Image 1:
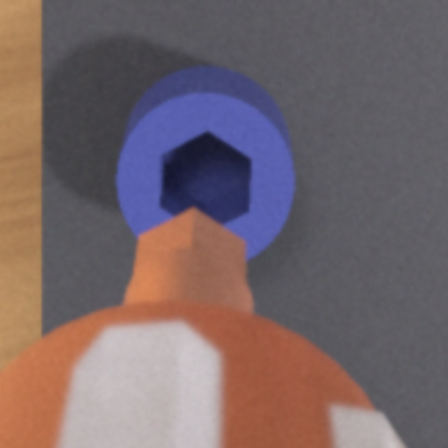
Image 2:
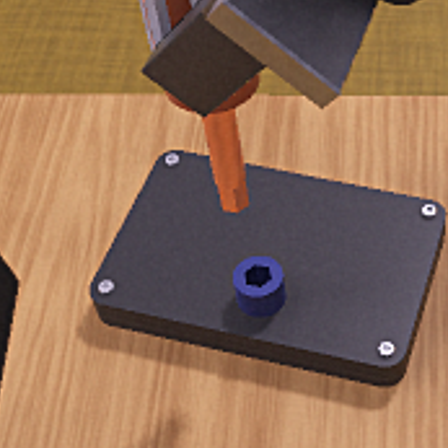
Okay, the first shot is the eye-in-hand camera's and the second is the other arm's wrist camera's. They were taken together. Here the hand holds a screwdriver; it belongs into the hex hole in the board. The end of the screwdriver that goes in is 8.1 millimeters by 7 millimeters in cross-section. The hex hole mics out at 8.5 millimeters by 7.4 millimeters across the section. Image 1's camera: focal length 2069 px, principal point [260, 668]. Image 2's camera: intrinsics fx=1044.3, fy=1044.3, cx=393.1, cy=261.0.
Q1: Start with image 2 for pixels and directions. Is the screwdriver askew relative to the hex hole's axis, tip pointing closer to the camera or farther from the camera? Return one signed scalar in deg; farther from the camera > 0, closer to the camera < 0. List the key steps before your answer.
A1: If it were straight, the screwdriver would be seen about 41° from end-on
It's seen about 41° from end-on
Its tail end leans 41 - 41 = 0°
Answer: 0
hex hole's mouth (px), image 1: [205, 183]
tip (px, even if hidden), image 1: [191, 266]
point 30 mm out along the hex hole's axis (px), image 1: [200, 292]
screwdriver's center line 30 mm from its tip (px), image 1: [181, 424]
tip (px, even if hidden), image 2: [235, 202]
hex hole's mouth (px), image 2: [257, 275]
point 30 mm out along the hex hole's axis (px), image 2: [246, 209]
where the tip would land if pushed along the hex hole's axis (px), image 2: [248, 275]
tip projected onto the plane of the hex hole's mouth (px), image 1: [198, 151]
